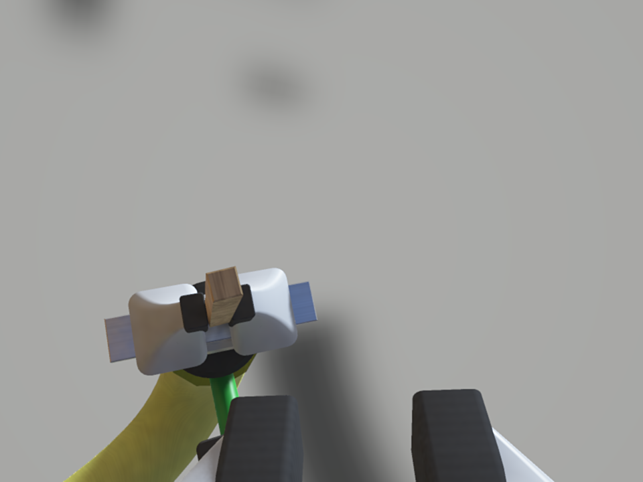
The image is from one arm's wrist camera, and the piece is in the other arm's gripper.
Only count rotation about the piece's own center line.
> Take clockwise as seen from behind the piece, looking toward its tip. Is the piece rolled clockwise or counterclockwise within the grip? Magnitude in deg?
Clockwise, 4°
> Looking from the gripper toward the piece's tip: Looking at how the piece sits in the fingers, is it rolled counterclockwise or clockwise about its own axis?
Clockwise
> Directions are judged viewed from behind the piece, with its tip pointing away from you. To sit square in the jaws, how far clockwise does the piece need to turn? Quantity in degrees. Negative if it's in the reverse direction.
-4
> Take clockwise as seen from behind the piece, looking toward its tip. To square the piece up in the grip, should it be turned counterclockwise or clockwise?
Counterclockwise
